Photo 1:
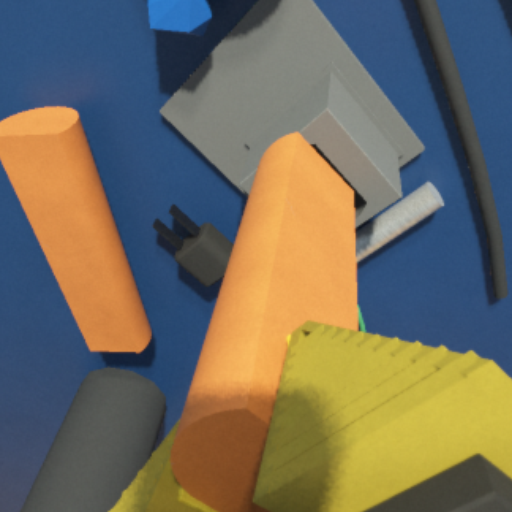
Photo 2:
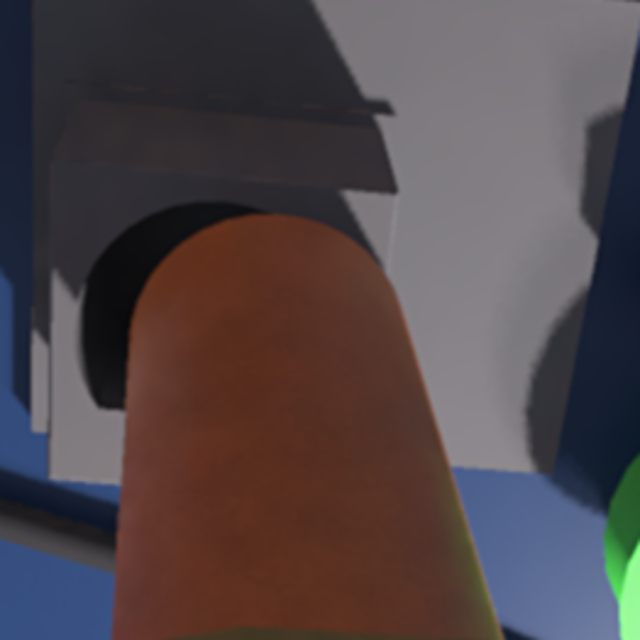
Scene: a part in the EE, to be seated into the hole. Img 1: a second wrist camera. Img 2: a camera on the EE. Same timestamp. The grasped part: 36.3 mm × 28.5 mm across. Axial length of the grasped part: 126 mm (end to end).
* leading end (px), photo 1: (305, 181)
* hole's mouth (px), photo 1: (319, 191)
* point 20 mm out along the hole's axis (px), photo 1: (316, 220)
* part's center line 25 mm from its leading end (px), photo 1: (301, 214)
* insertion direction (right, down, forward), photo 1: [0.12, -0.70, 0.70]
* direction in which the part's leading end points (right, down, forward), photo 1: [0.12, -0.64, 0.76]
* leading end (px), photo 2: (269, 351)
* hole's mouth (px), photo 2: (215, 342)
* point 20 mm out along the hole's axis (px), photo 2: (210, 399)
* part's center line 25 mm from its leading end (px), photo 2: (279, 437)
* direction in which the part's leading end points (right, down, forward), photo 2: [-0.08, -0.58, 0.81]
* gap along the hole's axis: 2.4 mm
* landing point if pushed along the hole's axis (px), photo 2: (269, 344)
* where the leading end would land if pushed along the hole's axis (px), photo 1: (305, 178)
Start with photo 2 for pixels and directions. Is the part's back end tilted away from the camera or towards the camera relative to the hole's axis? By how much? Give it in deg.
4° away
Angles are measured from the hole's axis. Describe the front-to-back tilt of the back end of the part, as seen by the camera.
Leaning away from the camera
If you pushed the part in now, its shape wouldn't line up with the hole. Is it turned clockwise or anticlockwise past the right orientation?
It's turned anticlockwise past it.
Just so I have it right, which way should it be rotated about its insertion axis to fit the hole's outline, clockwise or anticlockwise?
Clockwise
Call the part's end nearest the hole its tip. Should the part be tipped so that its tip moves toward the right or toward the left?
Its tip should move toward the right.
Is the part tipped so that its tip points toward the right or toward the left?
Its tip points toward the left.
